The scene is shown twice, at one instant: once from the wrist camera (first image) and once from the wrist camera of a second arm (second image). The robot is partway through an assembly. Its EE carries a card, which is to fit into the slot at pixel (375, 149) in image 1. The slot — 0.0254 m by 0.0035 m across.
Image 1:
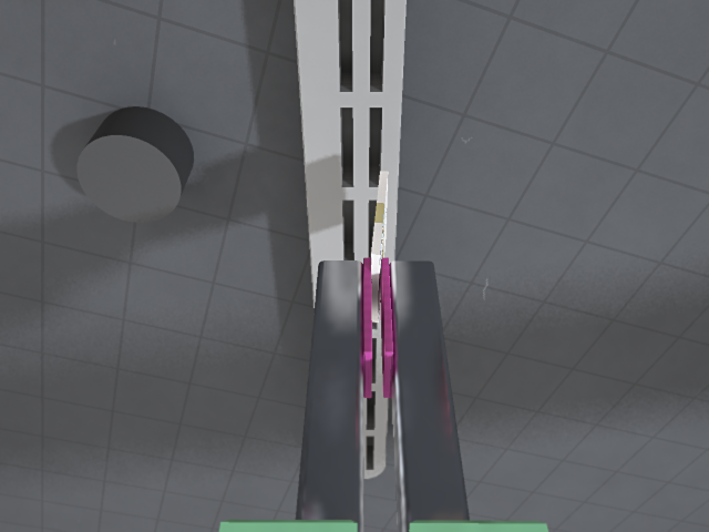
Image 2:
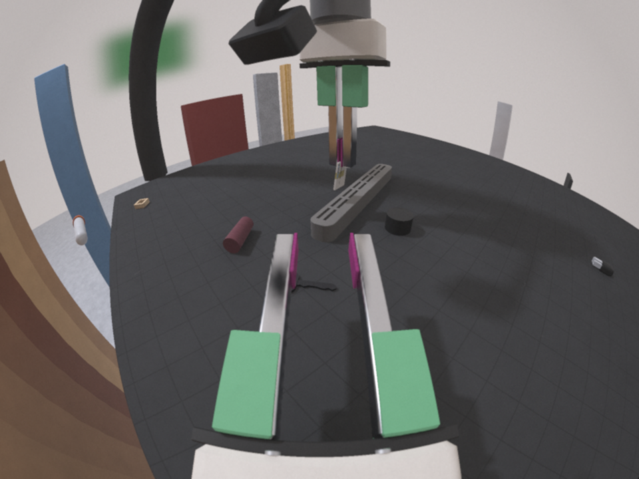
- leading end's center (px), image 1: (383, 205)
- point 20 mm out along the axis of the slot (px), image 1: (376, 186)
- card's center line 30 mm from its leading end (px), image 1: (375, 284)
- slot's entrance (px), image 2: (336, 201)
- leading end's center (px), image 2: (338, 187)
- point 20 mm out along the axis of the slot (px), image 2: (336, 186)
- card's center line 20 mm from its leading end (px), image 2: (341, 171)
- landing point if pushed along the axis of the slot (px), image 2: (338, 198)
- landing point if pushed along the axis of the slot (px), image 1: (382, 179)

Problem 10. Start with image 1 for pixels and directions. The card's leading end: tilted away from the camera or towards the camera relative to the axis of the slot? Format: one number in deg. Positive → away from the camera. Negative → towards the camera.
-6

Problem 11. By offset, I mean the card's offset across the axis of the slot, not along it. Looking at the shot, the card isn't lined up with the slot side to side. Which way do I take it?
Left

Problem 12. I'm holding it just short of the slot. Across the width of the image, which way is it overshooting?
To the right.

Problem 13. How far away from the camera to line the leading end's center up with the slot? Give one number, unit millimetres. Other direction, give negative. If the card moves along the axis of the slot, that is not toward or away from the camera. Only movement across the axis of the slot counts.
-9.9

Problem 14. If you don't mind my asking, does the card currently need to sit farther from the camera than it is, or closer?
closer

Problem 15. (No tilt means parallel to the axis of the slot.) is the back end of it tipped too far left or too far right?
left

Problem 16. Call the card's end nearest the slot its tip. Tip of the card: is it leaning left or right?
Right.

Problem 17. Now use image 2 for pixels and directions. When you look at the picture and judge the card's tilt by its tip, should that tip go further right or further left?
The tip should go further right.

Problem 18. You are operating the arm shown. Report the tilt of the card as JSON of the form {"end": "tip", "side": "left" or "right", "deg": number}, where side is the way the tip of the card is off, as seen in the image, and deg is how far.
{"end": "tip", "side": "left", "deg": 7}

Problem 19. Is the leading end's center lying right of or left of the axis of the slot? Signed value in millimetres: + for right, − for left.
2.5
